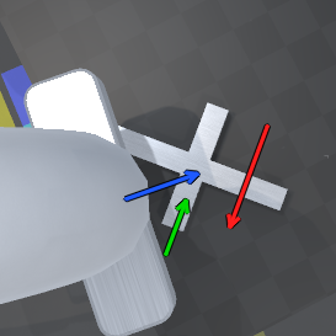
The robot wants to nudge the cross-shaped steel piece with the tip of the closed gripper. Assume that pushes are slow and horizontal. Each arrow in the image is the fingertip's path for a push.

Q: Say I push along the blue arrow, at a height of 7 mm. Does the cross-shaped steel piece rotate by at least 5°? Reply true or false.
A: true
